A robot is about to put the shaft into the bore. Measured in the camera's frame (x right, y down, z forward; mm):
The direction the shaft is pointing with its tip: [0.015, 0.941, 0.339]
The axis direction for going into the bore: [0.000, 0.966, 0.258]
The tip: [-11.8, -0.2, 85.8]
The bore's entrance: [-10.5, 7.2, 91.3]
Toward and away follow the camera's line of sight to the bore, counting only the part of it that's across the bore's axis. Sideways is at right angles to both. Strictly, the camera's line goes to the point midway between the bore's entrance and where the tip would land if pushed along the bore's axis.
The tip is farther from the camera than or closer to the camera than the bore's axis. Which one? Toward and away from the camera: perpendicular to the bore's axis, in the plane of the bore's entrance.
Closer
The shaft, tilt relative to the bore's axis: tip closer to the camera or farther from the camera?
Farther
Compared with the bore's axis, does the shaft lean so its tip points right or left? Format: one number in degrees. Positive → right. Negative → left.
2
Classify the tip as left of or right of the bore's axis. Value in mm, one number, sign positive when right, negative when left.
-1.8
